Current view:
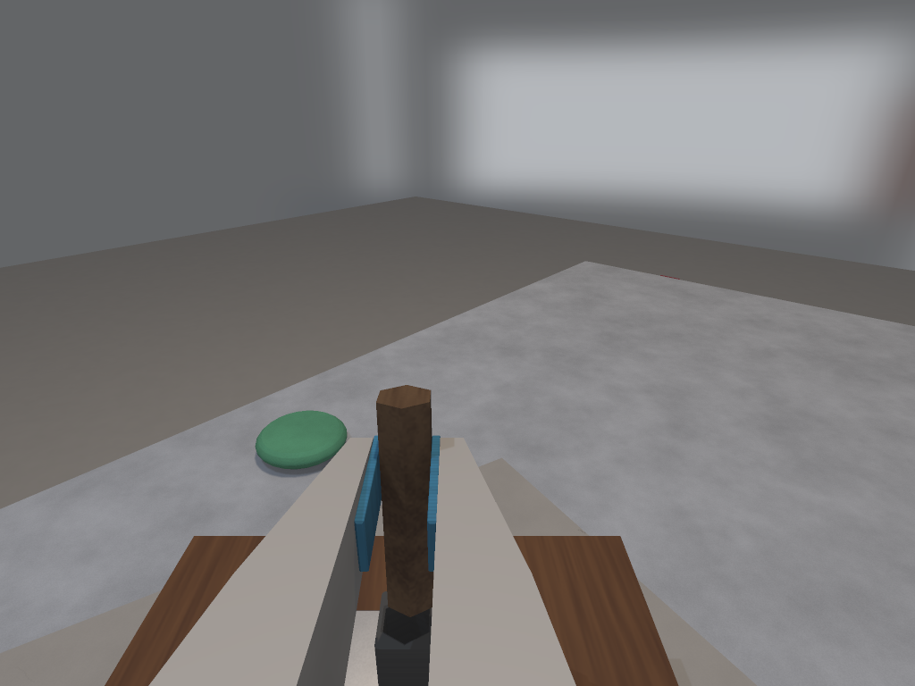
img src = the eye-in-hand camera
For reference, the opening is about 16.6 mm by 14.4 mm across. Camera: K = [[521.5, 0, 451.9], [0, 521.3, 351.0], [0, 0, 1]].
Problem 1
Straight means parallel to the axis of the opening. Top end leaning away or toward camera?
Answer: away
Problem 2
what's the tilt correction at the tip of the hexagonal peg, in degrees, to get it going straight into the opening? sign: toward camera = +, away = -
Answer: -7°
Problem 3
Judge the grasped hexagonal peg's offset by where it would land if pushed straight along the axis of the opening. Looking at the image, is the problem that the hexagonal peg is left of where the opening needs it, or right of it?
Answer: It's right of it.
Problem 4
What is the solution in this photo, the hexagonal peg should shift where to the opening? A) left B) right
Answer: A
